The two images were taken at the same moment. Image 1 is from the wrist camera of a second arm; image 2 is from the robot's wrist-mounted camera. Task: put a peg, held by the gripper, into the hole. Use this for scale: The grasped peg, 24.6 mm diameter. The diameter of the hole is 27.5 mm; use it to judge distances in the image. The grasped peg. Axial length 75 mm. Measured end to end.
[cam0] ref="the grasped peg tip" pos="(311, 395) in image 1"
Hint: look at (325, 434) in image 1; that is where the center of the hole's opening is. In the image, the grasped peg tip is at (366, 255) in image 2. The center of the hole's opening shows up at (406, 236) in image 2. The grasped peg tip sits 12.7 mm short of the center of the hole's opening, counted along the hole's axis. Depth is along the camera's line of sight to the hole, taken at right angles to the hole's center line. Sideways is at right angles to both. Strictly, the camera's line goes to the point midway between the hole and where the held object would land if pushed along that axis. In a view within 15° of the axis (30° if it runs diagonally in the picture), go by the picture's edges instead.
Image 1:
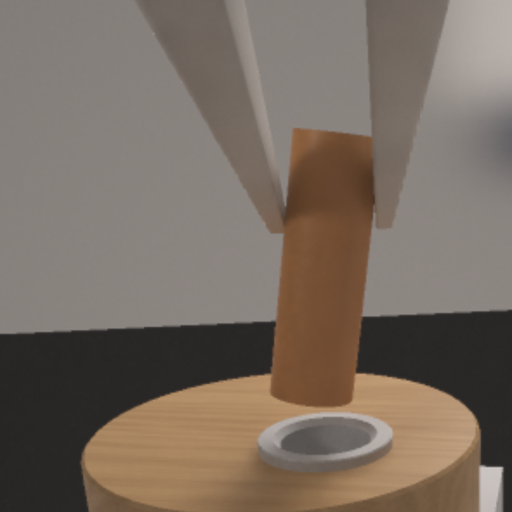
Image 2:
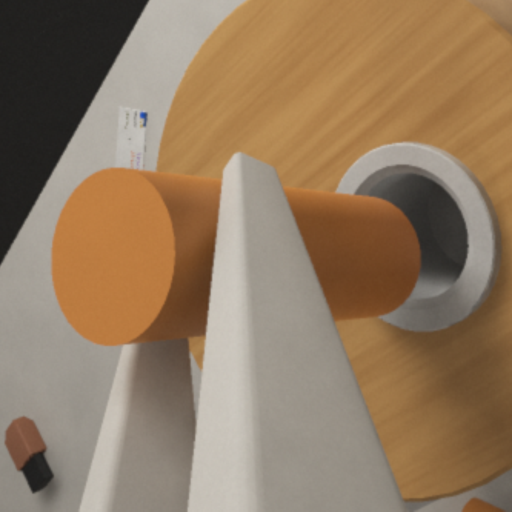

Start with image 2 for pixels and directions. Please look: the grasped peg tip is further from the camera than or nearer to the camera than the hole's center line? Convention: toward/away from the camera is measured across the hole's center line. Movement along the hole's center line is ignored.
Further
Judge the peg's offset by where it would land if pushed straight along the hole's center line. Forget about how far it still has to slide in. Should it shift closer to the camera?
Yes
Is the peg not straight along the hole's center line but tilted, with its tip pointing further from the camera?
Yes
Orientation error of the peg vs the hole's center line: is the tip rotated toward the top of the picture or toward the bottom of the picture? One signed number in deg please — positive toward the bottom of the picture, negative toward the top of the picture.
7.9
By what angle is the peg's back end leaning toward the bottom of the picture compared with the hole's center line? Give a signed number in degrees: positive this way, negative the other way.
-7.9
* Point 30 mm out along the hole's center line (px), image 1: (318, 338)
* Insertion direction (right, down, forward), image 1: [0.05, 0.94, 0.33]
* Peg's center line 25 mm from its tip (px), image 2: (301, 255)
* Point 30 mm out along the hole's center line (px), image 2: (328, 258)
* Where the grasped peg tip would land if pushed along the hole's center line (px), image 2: (397, 246)
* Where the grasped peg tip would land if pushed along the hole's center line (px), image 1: (314, 435)
